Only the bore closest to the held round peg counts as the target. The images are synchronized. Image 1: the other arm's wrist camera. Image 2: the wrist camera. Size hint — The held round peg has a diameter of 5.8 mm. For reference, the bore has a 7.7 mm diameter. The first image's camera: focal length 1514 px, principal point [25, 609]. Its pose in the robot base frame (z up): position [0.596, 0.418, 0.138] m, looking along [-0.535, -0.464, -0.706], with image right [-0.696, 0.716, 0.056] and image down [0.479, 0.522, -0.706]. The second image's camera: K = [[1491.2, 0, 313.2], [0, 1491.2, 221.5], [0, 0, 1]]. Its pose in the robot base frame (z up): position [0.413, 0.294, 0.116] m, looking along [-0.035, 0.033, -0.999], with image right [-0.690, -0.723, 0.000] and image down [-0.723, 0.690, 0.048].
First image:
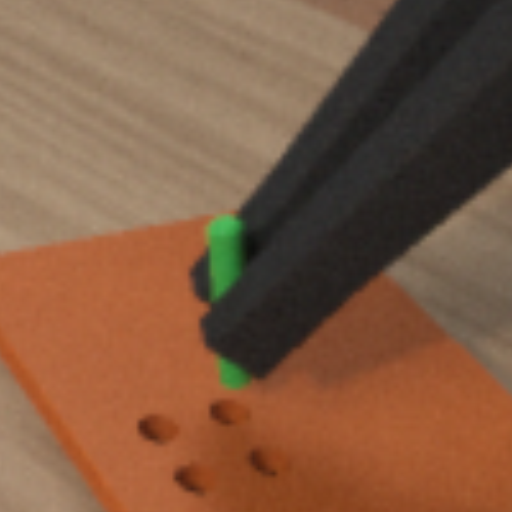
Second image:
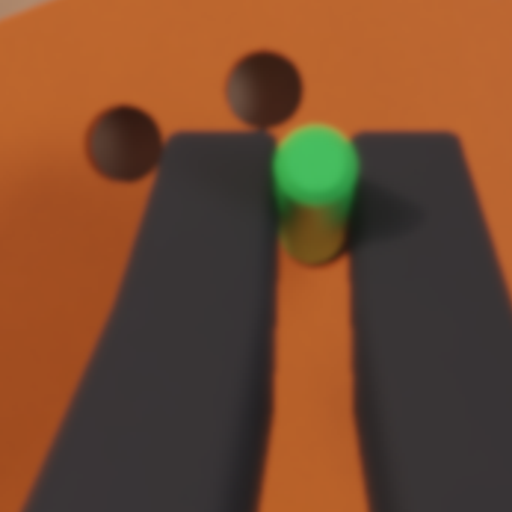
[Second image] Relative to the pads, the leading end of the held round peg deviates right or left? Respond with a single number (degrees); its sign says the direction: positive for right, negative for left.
-1
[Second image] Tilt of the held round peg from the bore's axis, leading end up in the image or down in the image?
Down
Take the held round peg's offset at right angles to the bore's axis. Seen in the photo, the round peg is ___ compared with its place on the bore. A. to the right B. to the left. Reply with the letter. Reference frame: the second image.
B
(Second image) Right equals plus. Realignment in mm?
1 mm
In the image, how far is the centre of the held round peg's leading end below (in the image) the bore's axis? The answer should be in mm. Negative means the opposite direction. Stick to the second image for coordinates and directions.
0
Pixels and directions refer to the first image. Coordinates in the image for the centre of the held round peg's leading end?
[236, 382]
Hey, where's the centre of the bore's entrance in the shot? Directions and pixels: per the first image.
[229, 412]
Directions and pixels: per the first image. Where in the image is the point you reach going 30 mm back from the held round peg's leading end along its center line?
[225, 234]
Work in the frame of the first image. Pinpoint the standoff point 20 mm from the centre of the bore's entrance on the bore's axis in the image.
[247, 319]
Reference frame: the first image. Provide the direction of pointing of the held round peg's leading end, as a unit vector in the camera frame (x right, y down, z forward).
[0.15, 0.70, 0.70]
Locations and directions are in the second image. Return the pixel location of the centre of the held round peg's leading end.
[311, 233]
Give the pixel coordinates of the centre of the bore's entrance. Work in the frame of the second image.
[318, 230]
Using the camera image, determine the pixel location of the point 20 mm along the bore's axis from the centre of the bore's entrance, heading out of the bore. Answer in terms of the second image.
[319, 243]
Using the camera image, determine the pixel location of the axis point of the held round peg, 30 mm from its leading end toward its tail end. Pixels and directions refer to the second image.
[315, 169]
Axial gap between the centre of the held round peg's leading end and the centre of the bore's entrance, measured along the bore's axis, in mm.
7 mm
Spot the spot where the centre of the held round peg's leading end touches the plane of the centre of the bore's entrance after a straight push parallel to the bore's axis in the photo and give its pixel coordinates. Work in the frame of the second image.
[311, 229]
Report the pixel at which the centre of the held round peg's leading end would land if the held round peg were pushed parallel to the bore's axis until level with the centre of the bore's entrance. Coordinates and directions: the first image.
[230, 414]
